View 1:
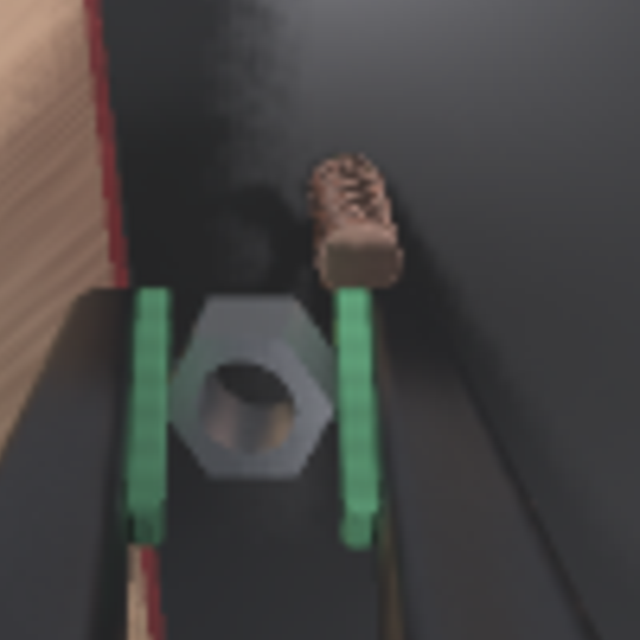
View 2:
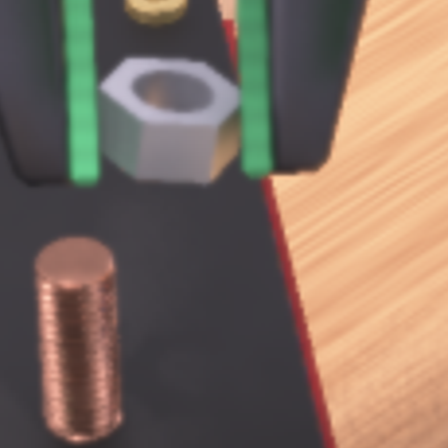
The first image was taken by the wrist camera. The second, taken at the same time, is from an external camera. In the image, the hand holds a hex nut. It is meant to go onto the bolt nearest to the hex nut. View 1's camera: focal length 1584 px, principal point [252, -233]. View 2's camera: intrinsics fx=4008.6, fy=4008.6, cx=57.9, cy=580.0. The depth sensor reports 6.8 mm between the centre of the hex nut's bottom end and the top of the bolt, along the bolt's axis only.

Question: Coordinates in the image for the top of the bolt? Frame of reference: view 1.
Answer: [359, 263]
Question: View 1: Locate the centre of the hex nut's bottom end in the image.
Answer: [259, 362]
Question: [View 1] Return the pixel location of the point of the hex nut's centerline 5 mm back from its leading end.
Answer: [246, 406]
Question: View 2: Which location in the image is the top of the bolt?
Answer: [75, 260]
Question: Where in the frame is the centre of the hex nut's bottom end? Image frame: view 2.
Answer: [164, 151]
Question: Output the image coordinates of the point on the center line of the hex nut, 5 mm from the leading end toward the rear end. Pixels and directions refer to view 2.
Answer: [173, 92]
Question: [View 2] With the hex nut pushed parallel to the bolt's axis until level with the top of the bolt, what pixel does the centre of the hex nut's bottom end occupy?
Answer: [166, 223]
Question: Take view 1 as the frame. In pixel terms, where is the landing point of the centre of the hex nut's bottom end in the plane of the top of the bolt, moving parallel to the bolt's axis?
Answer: [258, 319]
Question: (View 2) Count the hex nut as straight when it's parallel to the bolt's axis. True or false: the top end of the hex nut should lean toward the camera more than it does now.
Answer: True
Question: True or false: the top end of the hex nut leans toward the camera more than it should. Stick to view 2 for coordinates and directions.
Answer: False
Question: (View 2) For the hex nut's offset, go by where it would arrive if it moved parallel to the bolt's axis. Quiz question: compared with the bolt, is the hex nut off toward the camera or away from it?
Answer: Away from it
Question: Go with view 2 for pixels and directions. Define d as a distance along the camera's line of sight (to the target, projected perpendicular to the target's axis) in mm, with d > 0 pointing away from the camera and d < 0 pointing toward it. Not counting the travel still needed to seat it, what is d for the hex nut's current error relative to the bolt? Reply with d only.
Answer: 4.0
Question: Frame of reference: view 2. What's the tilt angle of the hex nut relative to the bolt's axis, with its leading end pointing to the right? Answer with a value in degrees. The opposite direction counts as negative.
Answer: -10
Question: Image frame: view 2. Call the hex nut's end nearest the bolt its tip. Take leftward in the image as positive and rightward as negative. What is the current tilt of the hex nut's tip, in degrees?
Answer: 10°
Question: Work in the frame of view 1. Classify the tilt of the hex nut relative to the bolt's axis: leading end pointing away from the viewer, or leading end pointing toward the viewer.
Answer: Toward
